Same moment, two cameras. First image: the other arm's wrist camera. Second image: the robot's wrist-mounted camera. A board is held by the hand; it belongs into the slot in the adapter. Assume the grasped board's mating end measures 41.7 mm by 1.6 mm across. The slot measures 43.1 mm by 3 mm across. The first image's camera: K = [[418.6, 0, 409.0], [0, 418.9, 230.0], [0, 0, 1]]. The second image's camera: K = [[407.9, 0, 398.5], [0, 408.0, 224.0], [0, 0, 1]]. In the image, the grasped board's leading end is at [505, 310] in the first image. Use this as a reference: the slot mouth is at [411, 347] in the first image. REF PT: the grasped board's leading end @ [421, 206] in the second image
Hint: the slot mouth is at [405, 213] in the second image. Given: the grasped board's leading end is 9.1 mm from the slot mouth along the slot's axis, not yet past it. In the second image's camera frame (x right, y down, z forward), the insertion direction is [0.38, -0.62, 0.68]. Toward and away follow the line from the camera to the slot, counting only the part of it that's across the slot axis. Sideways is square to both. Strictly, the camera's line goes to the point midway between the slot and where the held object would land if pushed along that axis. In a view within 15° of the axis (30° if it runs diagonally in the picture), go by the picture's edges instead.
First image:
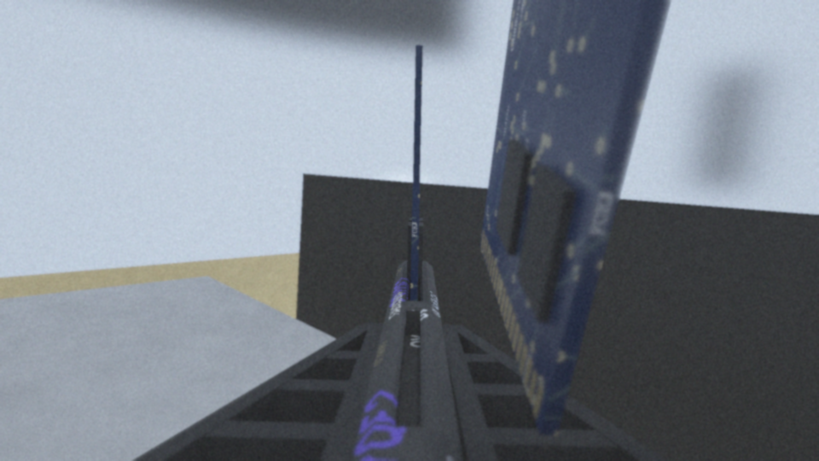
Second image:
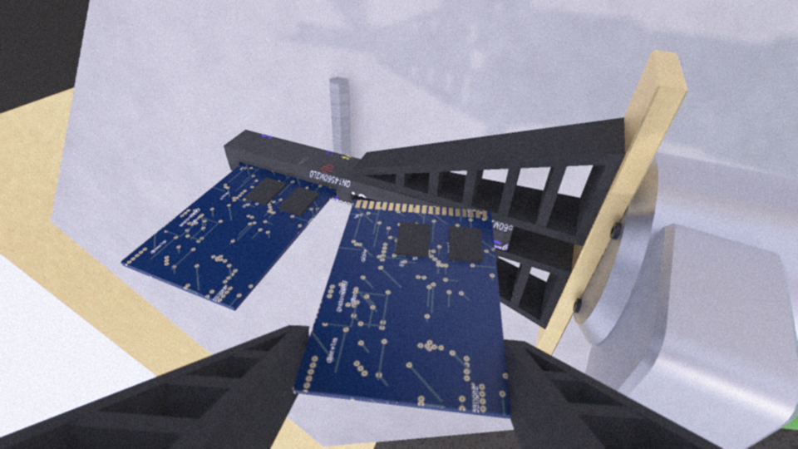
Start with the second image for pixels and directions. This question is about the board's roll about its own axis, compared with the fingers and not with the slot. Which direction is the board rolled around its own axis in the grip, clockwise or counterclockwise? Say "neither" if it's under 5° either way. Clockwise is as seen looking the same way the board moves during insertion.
neither
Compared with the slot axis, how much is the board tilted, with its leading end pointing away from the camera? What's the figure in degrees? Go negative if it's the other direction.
8.2
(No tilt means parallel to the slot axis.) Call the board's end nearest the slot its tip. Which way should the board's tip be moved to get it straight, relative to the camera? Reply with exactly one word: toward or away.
toward
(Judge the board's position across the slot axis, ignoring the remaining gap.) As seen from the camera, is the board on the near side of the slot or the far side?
near
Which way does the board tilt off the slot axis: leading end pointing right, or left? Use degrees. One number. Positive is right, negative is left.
-14.0
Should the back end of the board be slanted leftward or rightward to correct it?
It should be slanted leftward.
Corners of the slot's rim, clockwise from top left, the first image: [406, 307], [420, 308], [421, 424], [394, 423]
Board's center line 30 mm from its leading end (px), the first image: [544, 81]
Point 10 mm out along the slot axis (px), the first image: [412, 287]
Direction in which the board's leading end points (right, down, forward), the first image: [-0.06, 0.92, 0.38]
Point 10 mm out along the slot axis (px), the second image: [394, 231]
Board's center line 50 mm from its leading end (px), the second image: [405, 350]
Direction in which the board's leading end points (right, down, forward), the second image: [0.11, -0.64, 0.76]
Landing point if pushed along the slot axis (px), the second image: [431, 190]
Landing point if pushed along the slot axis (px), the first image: [502, 373]
